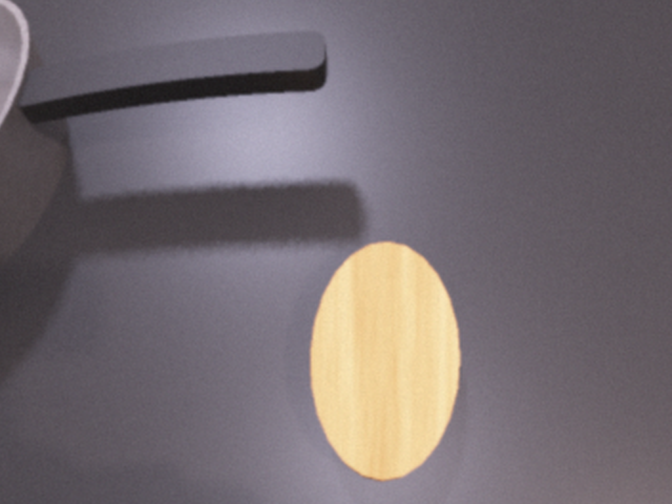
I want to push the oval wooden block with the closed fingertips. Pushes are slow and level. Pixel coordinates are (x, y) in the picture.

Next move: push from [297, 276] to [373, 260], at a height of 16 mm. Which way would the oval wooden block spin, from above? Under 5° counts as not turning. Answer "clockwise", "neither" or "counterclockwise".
clockwise
